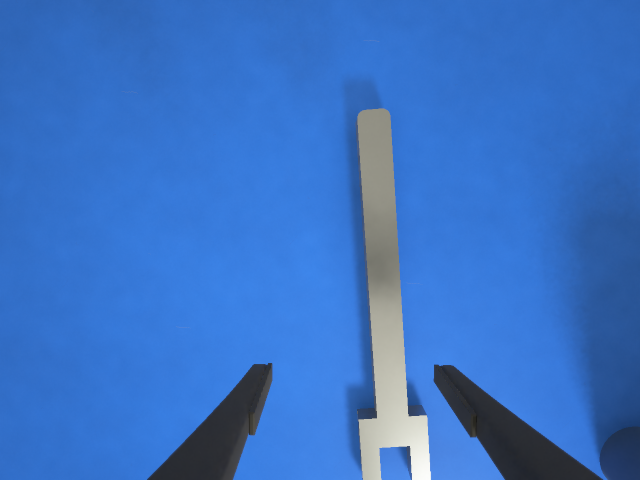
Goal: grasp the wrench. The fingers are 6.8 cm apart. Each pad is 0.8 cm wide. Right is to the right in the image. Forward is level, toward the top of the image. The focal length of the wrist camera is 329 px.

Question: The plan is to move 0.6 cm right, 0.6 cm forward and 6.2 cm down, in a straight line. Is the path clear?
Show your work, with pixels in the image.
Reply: Path of the gripper's tip: (352, 372) to (354, 313)
Height above the table: 7.9 cm to 1.7 cm
Nothing is in the way.
Answer: Yes.
